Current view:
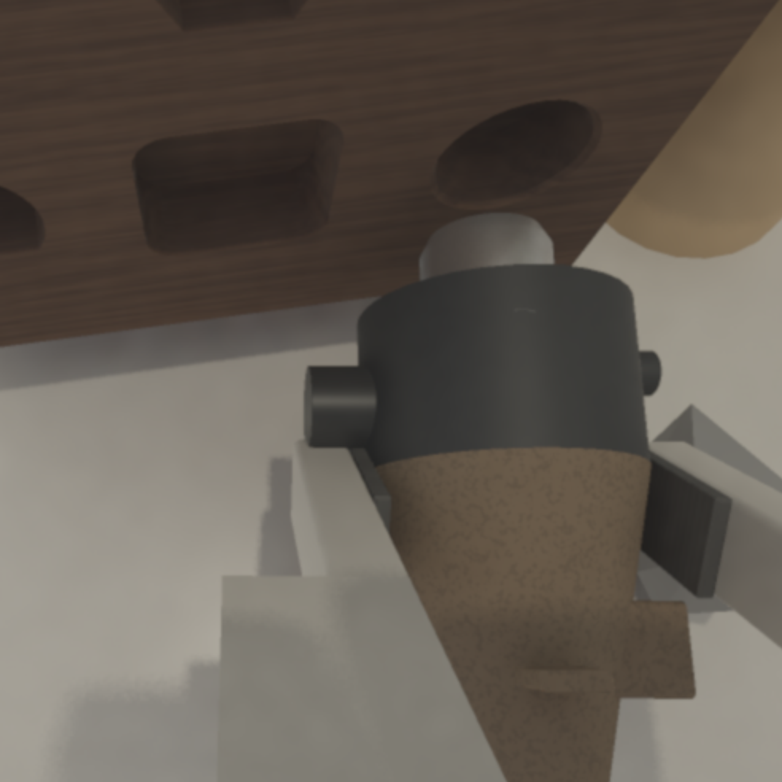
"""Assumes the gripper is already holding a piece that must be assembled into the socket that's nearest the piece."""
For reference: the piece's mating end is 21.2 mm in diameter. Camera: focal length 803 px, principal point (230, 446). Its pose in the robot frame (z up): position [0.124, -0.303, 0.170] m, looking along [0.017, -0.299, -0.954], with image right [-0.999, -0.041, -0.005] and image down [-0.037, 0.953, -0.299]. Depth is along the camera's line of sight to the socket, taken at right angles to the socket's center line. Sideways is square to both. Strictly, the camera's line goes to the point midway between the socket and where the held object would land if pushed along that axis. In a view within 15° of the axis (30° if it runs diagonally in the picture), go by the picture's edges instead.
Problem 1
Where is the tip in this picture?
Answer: (483, 239)

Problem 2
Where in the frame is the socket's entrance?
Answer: (513, 160)

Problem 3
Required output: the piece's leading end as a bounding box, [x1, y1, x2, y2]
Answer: [428, 213, 541, 262]

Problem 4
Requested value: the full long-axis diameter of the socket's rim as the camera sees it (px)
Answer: 170

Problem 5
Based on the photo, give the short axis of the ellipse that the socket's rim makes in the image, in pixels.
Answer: 82

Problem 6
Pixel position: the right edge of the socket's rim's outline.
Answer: (595, 129)

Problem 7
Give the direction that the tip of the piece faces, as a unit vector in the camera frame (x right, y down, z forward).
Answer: [0.01, -0.98, 0.20]

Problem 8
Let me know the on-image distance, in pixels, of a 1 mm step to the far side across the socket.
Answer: 3.4

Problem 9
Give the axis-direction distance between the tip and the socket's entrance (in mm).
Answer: 6.3

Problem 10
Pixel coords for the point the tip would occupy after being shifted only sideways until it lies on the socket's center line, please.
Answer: (523, 194)

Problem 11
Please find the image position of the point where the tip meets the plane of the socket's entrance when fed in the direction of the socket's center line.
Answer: (474, 207)

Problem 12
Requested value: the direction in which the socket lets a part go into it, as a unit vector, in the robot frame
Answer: [0.18, -0.98, 0.00]

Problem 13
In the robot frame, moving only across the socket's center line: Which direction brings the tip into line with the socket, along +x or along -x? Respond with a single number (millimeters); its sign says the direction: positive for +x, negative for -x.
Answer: -2.7

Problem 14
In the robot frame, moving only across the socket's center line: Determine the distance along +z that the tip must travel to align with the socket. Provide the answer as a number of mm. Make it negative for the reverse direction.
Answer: 12.1

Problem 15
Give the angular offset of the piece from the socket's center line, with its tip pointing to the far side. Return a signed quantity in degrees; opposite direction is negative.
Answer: -1

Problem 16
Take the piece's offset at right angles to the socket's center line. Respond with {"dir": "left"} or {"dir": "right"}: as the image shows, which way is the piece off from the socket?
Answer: {"dir": "left"}

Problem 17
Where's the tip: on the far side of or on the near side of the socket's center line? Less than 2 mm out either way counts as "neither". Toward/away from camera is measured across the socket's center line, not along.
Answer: far side

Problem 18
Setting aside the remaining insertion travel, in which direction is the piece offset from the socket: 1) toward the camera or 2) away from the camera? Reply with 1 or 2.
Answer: 2

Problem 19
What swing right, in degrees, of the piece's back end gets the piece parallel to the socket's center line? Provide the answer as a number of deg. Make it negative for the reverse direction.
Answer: 10

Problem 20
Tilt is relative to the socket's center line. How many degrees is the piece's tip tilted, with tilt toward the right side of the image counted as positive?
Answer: 10°

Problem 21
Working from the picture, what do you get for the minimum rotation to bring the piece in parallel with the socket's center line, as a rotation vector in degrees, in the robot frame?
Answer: [6, 1, 9]
